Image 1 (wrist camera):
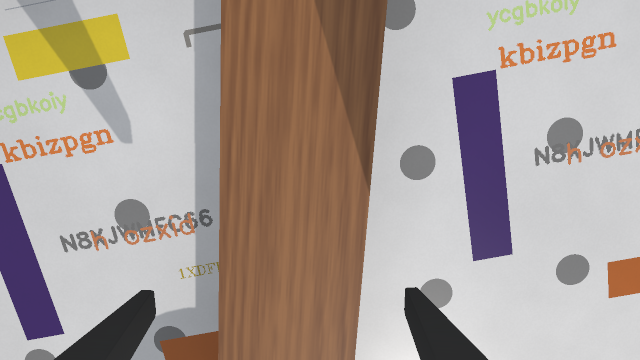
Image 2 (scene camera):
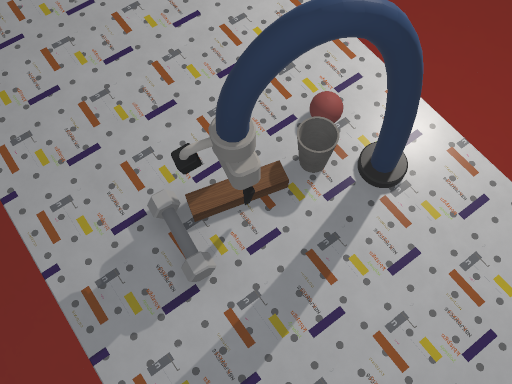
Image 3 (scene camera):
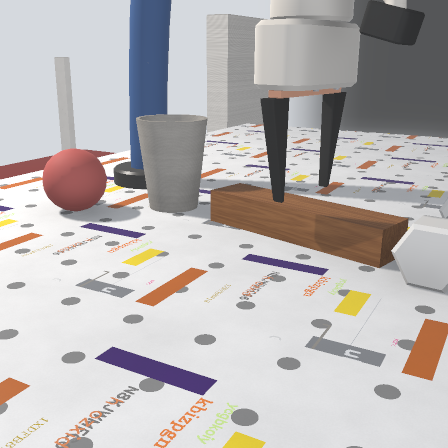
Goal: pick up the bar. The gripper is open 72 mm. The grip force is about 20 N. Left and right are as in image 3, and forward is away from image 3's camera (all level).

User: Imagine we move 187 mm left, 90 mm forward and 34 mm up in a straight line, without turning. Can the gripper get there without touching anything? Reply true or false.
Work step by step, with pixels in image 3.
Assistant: Path of the gripper's tip: [302, 193] to [110, 138]
Height above the table: 39 mm to 73 mm
After 123 mm, a finger hits the cup at [204, 119].
Answer: false
